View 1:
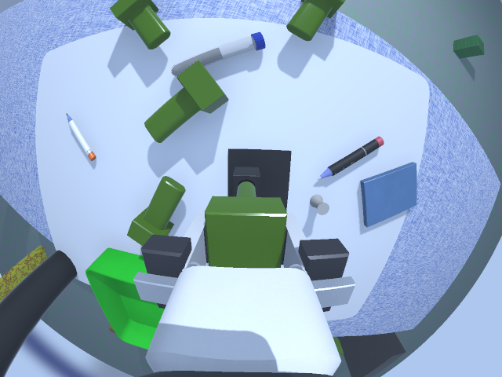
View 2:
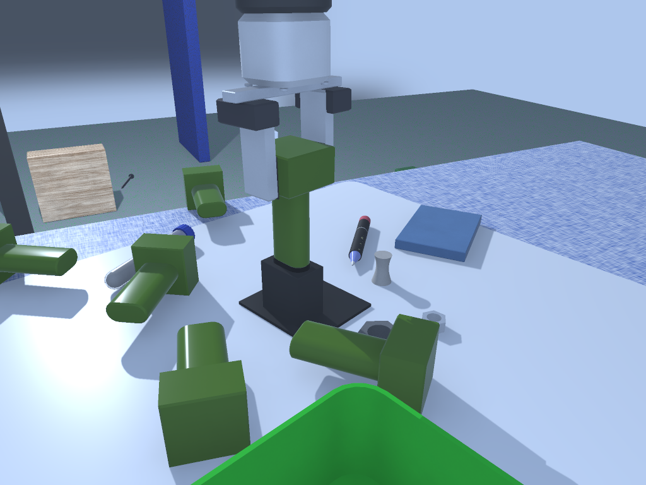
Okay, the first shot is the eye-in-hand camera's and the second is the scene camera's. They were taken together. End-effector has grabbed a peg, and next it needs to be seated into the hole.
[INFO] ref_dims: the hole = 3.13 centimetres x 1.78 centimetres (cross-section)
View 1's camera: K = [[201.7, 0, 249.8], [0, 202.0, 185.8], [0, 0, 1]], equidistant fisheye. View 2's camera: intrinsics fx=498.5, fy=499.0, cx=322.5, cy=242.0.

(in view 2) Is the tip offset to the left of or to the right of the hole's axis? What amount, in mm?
0 mm
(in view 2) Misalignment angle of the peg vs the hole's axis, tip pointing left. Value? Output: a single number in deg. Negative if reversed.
0
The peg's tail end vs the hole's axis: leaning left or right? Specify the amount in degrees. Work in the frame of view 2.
0°
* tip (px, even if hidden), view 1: (246, 196)
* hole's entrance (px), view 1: (246, 195)
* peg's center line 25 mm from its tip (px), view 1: (245, 207)
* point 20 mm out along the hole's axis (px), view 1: (246, 204)
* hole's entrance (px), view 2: (291, 263)
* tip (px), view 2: (291, 260)
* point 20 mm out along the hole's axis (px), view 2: (291, 238)
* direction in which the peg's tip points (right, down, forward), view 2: [-0.01, 0.90, 0.44]
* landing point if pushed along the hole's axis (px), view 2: (291, 263)
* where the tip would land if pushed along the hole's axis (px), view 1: (246, 195)
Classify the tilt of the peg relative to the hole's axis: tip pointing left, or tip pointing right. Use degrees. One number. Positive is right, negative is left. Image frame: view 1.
0
